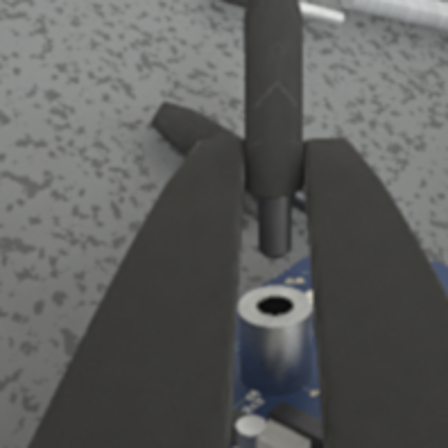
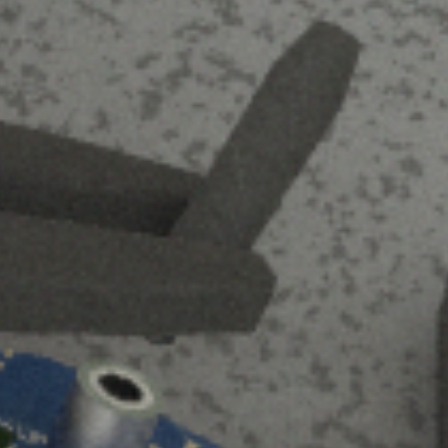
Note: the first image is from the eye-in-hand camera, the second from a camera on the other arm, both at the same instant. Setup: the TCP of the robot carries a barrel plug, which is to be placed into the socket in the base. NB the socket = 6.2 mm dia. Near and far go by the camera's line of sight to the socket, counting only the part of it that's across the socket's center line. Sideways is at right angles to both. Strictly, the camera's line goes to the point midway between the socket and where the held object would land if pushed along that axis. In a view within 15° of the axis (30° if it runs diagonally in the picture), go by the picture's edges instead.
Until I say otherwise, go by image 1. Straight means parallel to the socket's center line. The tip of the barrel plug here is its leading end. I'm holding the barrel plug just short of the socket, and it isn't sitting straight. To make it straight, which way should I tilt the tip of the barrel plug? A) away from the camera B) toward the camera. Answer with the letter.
A

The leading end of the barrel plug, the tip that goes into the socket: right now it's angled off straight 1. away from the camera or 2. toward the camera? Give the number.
2

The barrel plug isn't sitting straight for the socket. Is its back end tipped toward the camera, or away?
Away
